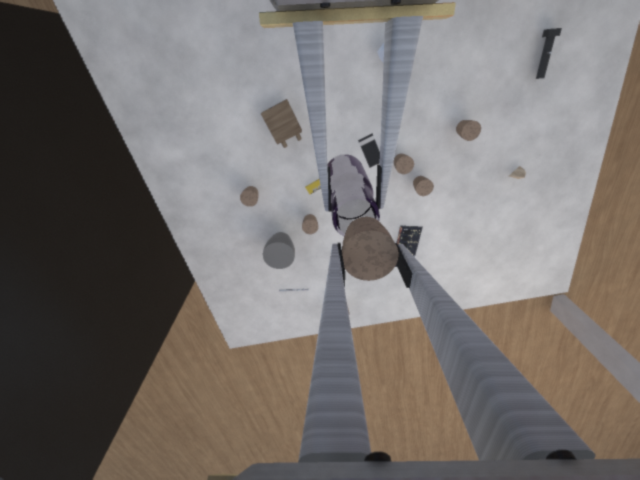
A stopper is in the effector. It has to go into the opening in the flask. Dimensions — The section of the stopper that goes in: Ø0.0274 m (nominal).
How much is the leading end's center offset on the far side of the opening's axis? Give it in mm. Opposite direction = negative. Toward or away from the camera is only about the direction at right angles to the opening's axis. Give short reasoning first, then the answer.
Leading end at (365, 235), opening at (355, 218)
Gap along the axis ≈ 29.7 mm
Pushed straight in, it lands at (358, 213)
Its miss has a component of 3.6 px toward the camera
Scale that way ≈ 1.32 px/mm
Offset = 3.6 / 1.32 = 2.7 mm
Answer: -2.7

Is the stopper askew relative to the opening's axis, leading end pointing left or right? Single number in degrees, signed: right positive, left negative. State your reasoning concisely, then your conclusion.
Leading end at (365, 235)
20 mm back along its center line: (368, 250)
If it were straight, that would be at (370, 253)
The difference has a component of 1.5 px left
At about 1.89 px/mm, that's 1.5 / 1.89 = 0.8 mm
Its rear end leans asin(0.8 / 20) = 2° that way, so its leading end points right
Answer: 2

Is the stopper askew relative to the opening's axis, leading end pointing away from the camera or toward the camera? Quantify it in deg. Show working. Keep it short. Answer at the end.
If it were straight, the stopper would be seen about 30° from end-on
It's seen about 25° from end-on
Its rear end leans 30 - 25 = 5° toward the camera, so its leading end points away from the camera
Answer: Away, 5°

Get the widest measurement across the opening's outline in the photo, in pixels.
41 px

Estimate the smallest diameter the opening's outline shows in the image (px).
36 px

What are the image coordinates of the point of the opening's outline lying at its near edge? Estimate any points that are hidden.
(350, 200)

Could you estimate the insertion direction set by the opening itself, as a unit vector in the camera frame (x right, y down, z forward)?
[-0.02, -0.50, 0.87]
